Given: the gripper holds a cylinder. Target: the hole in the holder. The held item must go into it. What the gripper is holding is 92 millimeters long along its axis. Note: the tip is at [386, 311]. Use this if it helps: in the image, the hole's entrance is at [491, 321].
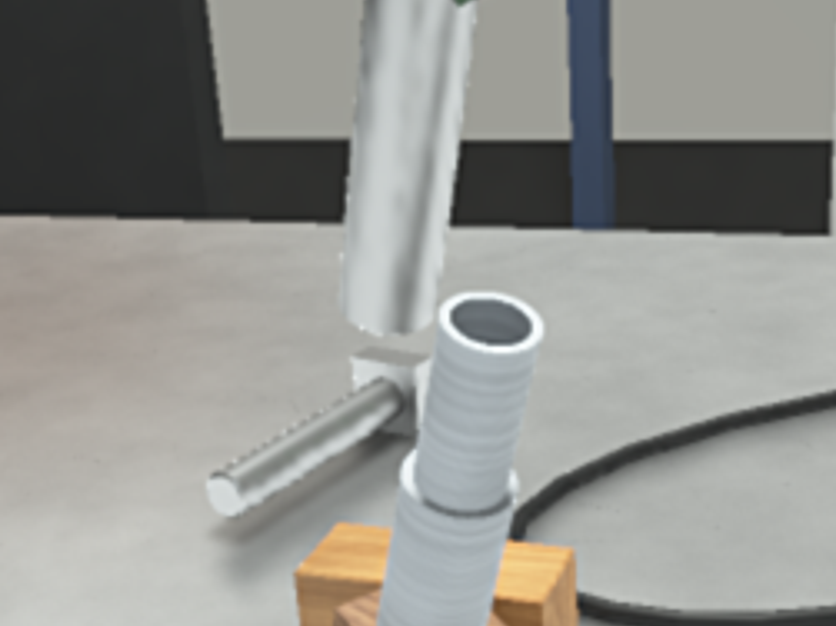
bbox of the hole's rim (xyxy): [448, 297, 533, 346]
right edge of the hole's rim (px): [533, 328]
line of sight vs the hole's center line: 56°
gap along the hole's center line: 20.8 mm
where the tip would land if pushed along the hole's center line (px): [370, 420]
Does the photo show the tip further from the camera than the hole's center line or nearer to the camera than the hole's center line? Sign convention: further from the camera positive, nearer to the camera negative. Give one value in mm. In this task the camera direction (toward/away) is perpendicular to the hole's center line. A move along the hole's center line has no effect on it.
-33.1
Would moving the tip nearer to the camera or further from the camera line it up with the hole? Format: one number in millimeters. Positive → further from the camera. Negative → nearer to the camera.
+33.1
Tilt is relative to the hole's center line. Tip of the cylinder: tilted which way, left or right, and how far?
2° to the right
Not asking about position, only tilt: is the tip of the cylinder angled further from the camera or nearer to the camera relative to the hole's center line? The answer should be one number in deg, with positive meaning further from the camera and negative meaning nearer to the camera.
+2
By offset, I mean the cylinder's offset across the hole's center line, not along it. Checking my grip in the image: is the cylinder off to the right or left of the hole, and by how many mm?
Left, 16.7 mm
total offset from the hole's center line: 37.1 mm
